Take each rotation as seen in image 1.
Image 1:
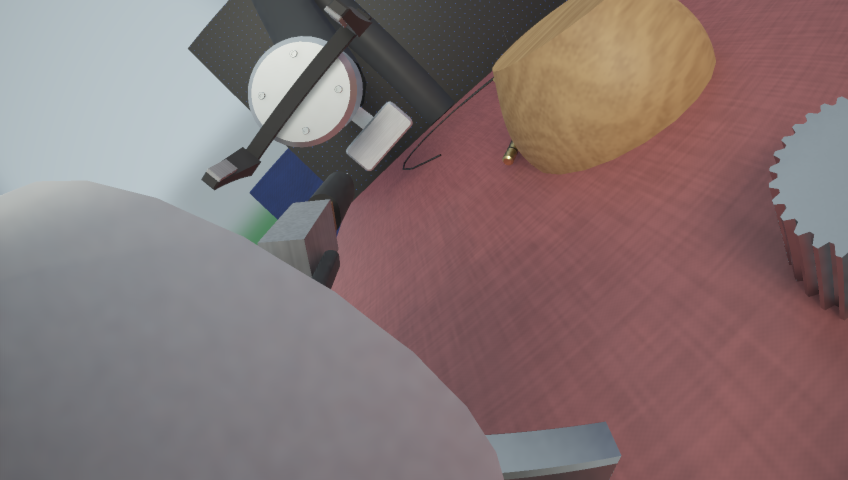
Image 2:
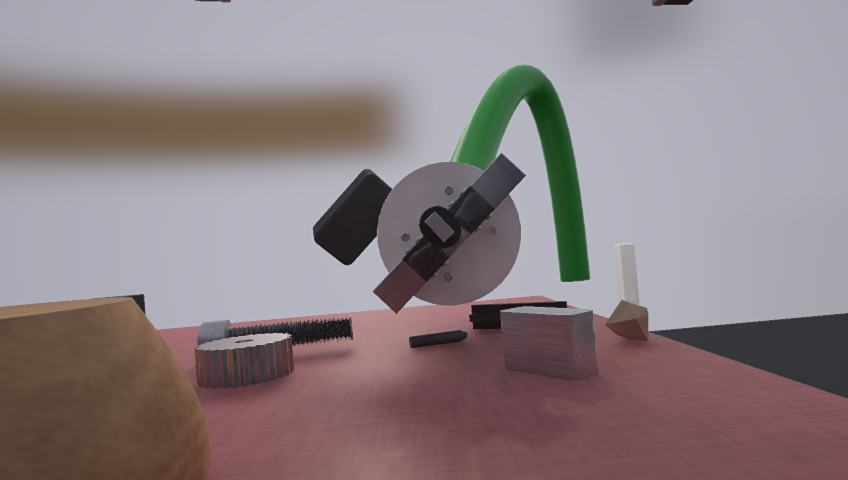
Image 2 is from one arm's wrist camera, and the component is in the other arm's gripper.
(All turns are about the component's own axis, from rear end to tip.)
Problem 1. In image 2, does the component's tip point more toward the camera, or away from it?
toward

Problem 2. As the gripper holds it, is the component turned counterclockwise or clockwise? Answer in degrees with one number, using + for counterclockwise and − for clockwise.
3
